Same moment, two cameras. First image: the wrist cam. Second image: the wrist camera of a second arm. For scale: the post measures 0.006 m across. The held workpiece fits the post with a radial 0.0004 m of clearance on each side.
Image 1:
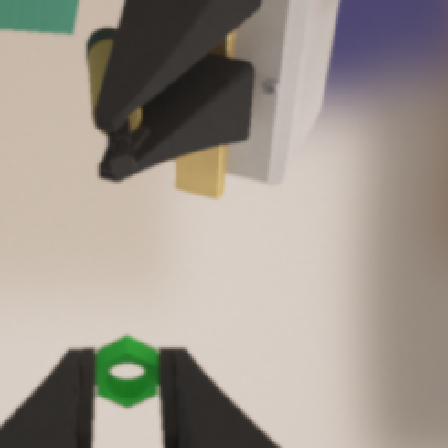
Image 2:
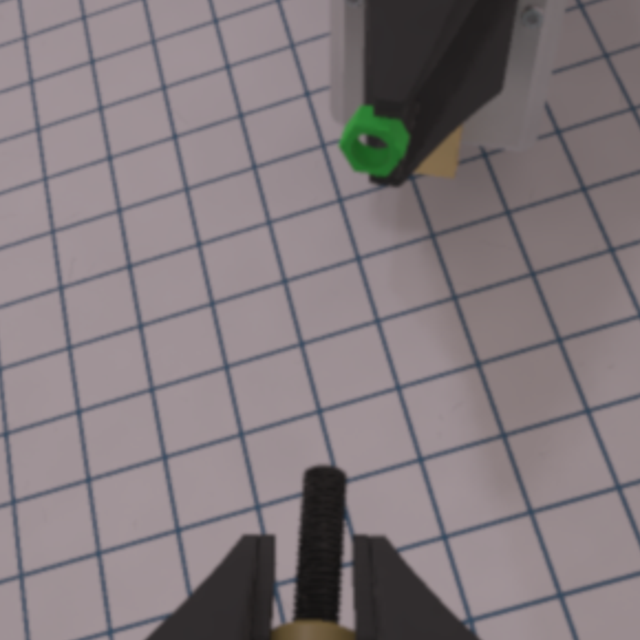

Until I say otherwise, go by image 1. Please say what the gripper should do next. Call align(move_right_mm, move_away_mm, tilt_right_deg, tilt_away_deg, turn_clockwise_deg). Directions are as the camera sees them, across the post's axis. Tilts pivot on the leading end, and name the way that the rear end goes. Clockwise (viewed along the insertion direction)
align(3.5, 4.2, 3, 10, 0)

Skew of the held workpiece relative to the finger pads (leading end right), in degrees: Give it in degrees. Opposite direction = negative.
0

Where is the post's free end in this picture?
(123, 166)

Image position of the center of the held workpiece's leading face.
(127, 361)

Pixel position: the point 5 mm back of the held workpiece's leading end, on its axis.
(127, 381)

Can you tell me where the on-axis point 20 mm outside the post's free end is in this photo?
(130, 220)

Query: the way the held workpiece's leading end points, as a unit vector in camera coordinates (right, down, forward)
[0.01, -0.54, 0.84]

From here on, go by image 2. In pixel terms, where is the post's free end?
(325, 474)

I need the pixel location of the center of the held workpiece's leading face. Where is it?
(370, 151)

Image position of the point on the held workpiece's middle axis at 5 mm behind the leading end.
(376, 132)

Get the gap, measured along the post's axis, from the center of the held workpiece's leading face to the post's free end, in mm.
62.9

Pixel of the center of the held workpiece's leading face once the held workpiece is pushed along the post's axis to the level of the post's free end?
(354, 489)

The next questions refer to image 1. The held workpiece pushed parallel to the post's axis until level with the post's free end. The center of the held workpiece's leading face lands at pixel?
(105, 152)

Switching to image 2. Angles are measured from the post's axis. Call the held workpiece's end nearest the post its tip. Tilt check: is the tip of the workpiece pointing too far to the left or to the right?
left

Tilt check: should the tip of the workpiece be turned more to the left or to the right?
right

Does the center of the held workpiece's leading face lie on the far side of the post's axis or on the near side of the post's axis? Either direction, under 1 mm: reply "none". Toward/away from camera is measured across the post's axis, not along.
Far side

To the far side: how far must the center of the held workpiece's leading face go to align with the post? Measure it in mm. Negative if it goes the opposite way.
-3.7
